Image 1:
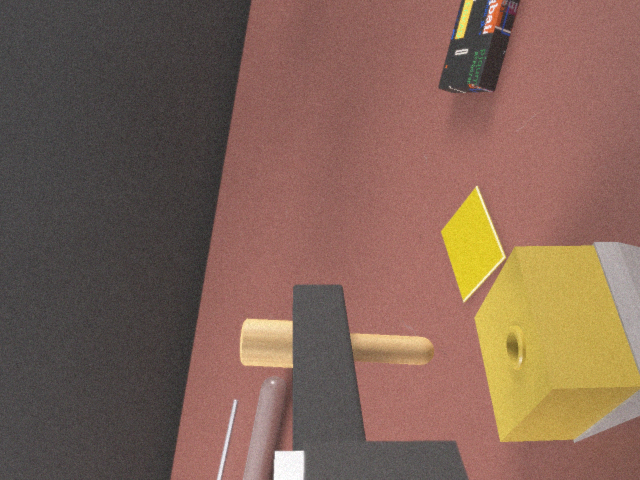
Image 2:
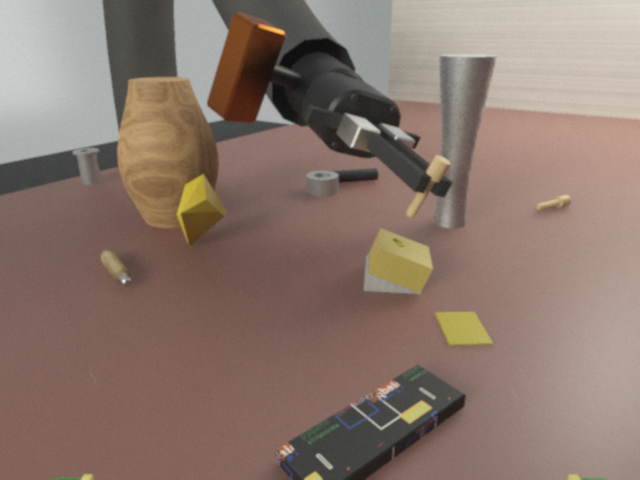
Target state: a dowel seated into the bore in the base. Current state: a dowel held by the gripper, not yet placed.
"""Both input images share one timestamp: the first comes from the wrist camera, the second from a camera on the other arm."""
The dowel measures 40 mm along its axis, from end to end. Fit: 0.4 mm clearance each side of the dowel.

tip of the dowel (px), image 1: x=433, y=351
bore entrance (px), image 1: x=512, y=347
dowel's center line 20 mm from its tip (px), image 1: x=338, y=346
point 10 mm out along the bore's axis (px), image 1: x=466, y=348
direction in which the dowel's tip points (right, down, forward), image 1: [1.00, 0.04, -0.04]
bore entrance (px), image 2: x=398, y=241
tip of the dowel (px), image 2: x=408, y=216
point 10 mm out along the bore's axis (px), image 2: x=404, y=227
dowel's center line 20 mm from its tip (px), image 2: x=425, y=189
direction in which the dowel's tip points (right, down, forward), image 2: [-0.39, 0.77, 0.51]
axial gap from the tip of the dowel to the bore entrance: 17 mm
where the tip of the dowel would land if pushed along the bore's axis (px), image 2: x=397, y=240
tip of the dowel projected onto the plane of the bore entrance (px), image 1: x=513, y=349

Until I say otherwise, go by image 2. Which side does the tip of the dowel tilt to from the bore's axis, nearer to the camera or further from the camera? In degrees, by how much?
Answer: 5 degrees further

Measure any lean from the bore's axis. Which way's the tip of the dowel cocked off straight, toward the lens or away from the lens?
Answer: Away

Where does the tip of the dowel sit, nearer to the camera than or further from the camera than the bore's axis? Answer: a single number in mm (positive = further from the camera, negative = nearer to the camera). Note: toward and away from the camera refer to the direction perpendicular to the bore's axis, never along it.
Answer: 1

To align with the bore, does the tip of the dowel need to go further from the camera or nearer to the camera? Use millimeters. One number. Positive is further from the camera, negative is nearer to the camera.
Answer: -1

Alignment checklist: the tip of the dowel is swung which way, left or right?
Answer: left

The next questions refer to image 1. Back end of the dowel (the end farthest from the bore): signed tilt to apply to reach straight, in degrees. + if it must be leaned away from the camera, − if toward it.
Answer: -6°
